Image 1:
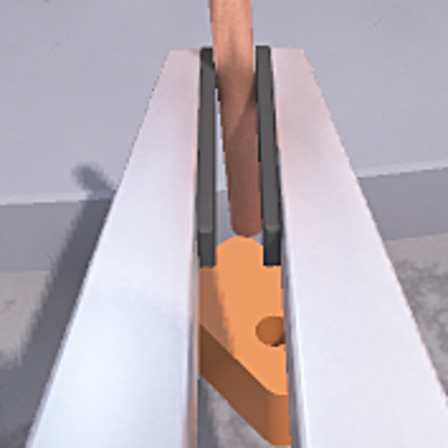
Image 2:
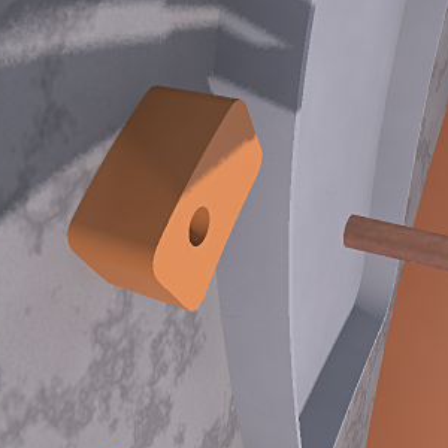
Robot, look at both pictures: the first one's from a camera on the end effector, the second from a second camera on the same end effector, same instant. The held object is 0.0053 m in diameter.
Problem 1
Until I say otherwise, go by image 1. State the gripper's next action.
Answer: Swing the held object's rear end 2 degrees right and 4 degrees to the far side, pivoting on its tip. Shift the held object 4.7 mm right and 2.4 mm to the near side. Then push it straight in.
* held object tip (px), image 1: (247, 224)
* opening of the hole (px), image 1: (274, 330)
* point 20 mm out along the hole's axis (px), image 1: (276, 263)
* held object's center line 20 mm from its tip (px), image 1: (240, 141)
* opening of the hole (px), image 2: (199, 226)
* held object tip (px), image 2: (349, 230)
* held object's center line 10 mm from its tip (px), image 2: (408, 244)
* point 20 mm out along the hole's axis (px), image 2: (301, 253)
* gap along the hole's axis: 27.1 mm
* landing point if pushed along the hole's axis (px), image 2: (207, 196)
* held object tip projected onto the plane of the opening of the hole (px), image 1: (248, 320)
